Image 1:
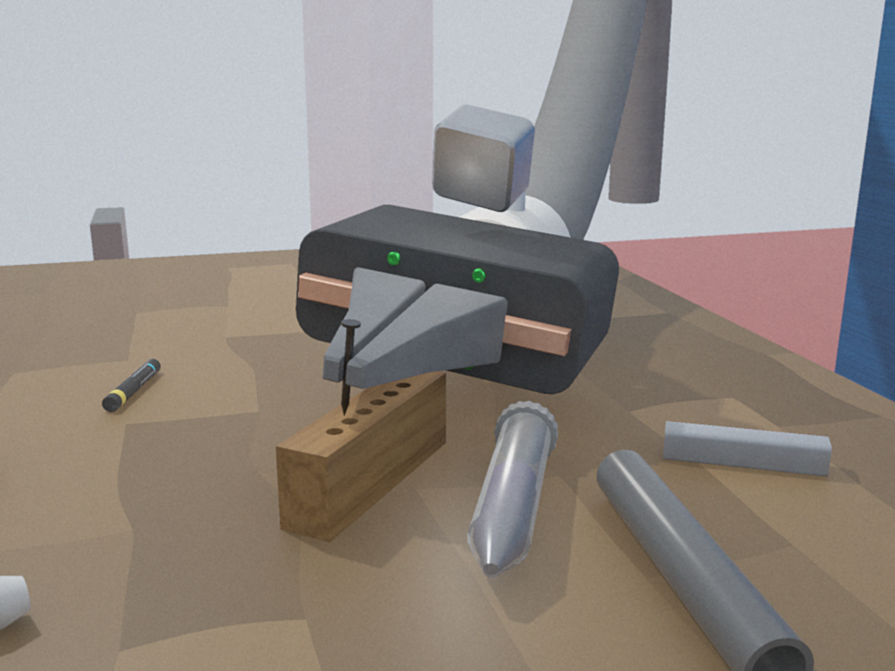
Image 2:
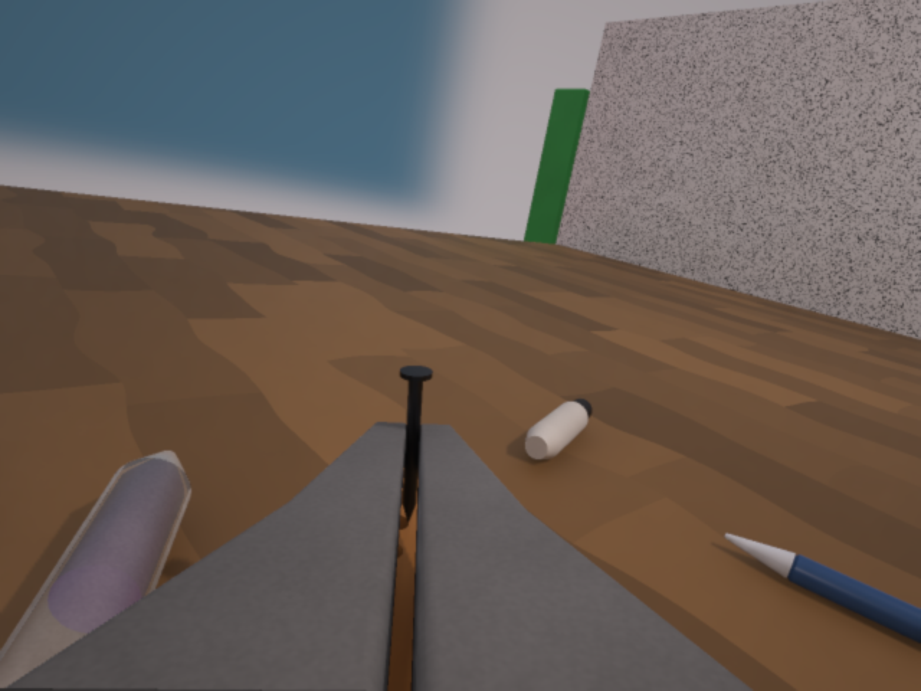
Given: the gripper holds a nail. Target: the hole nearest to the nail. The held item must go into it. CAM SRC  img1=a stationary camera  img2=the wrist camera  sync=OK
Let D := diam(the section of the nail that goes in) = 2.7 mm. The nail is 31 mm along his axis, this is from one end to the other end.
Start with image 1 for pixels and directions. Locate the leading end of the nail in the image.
(344, 415)
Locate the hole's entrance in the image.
(349, 421)
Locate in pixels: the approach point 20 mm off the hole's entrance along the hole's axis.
(348, 360)
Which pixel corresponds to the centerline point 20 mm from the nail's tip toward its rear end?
(348, 356)
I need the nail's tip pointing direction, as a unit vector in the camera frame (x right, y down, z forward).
[-0.10, 0.94, 0.33]
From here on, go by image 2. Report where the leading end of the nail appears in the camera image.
(408, 521)
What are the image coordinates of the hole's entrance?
(395, 521)
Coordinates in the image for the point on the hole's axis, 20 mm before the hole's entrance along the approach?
(410, 429)
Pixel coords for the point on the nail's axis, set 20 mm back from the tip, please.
(413, 427)
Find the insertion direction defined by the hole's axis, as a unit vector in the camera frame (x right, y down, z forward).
[-0.18, 0.95, 0.27]
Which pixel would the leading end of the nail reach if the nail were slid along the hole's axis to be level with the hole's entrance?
(407, 526)
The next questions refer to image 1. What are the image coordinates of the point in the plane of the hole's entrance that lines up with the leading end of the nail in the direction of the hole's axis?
(344, 418)
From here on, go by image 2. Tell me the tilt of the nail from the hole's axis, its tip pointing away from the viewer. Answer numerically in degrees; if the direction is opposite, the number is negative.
1
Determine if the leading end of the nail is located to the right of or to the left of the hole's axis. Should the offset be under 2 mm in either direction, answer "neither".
right
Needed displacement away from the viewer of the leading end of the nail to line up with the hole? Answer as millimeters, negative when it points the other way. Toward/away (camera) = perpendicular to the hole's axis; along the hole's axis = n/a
1
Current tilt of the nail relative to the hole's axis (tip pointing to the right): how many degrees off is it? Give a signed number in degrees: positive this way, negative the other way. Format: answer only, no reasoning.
6
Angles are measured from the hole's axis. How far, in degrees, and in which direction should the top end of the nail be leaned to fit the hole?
6° to the right
